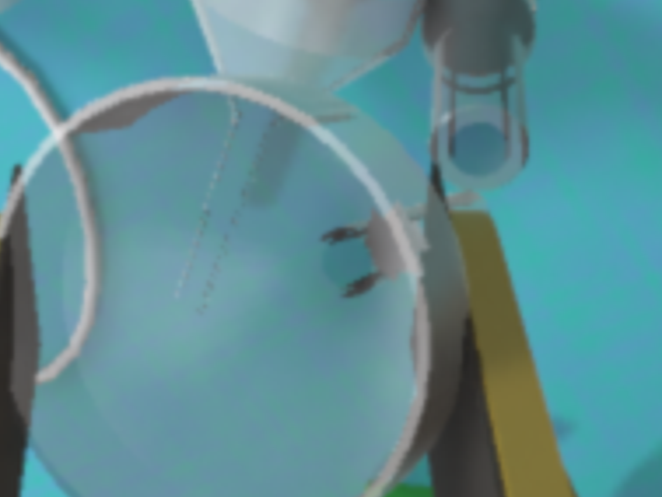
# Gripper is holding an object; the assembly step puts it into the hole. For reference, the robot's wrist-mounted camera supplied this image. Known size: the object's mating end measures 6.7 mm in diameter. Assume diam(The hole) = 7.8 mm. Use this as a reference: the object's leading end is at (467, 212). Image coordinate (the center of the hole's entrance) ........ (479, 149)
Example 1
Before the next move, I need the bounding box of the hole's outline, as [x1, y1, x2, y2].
[448, 122, 510, 176]
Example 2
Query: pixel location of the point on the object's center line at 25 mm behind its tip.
(399, 240)
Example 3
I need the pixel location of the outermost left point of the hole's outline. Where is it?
(448, 149)
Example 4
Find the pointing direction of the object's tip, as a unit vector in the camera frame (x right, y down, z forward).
[0.46, -0.10, 0.88]
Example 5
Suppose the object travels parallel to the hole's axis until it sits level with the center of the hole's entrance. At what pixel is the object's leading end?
(468, 163)
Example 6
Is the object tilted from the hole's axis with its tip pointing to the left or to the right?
right
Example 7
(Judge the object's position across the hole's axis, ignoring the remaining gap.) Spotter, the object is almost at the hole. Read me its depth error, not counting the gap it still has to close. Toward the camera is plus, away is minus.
-1.9 mm
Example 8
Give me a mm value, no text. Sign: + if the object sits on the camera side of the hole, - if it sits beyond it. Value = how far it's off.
-1.9
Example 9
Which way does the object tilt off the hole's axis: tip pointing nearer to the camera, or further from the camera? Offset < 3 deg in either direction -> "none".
further
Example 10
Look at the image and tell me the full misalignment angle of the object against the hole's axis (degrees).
27
